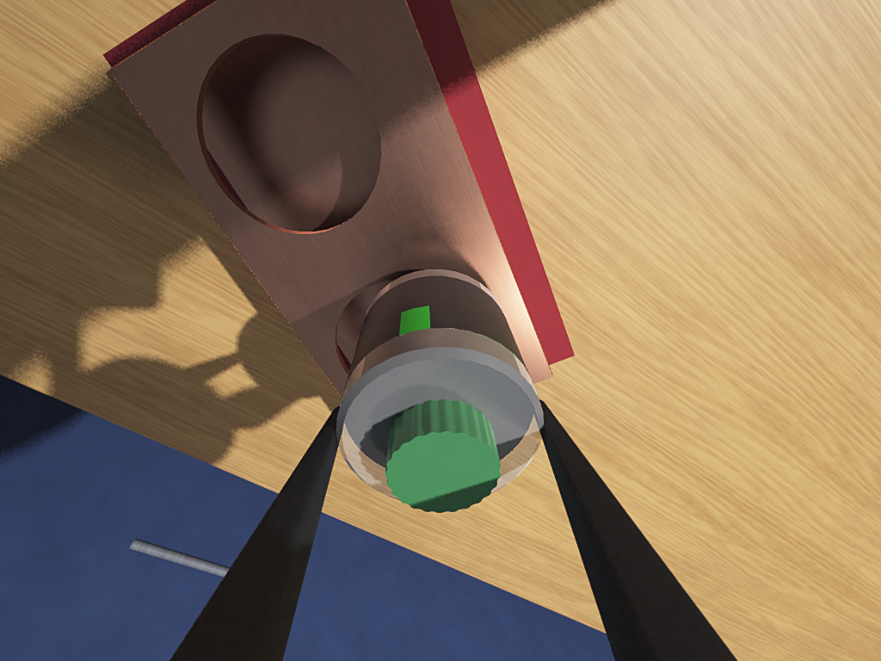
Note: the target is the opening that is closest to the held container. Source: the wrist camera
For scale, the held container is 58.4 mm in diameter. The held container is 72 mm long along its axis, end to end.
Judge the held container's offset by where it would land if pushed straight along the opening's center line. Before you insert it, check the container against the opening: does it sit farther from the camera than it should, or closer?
Closer

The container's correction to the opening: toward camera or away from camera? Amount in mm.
Away from camera, 10 mm.

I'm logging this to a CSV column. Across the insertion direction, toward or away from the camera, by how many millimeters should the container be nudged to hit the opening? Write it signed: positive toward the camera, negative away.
-10

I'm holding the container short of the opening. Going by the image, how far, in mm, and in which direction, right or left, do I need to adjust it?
12 mm, left

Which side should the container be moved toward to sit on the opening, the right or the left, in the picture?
left
